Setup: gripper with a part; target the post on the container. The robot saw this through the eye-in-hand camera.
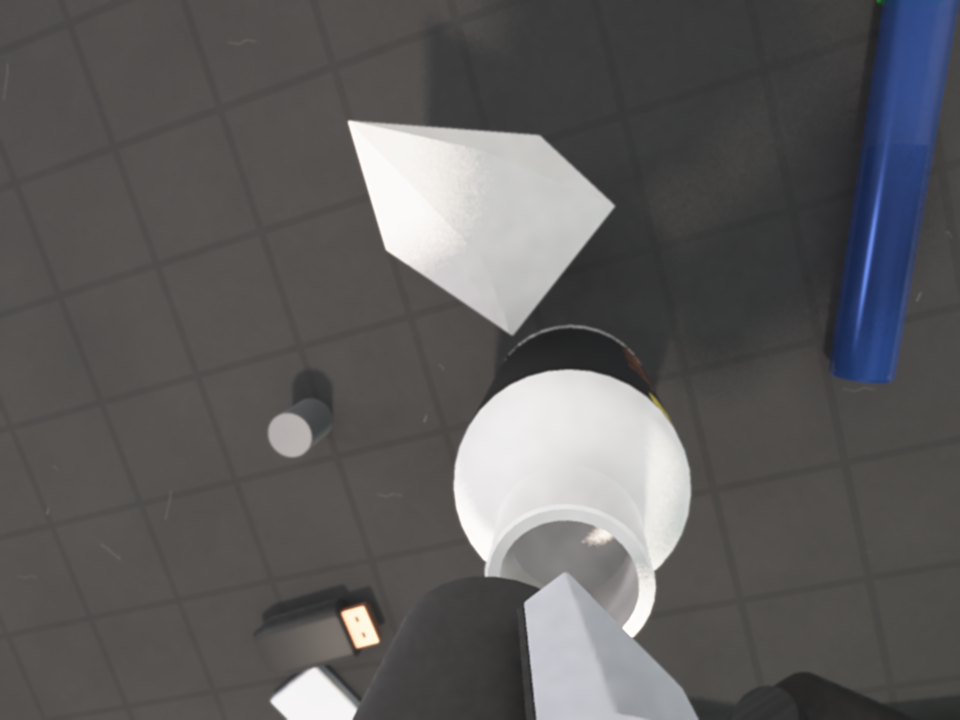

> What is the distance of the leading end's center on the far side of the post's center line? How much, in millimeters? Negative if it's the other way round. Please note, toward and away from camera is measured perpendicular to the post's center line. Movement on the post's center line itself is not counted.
7.4

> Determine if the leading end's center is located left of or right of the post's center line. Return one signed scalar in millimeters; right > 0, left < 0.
-8.6

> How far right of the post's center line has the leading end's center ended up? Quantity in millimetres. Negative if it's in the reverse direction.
-8.6

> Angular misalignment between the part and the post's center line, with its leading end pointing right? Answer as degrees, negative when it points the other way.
5

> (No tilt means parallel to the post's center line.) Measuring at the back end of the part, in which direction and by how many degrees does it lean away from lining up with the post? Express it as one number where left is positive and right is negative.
+5°

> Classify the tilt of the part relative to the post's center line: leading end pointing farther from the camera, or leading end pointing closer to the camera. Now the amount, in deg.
Closer, 5 degrees

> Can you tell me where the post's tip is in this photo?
x=568, y=585

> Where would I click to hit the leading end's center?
x=501, y=671

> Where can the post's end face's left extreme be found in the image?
x=487, y=574

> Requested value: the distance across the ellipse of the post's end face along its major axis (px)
165 px

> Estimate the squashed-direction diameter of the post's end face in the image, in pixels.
147 px

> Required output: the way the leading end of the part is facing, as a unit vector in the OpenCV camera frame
[0.23, -0.27, 0.93]

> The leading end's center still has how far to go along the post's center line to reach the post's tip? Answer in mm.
12.2 mm

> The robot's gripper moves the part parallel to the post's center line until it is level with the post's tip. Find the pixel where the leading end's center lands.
x=509, y=619
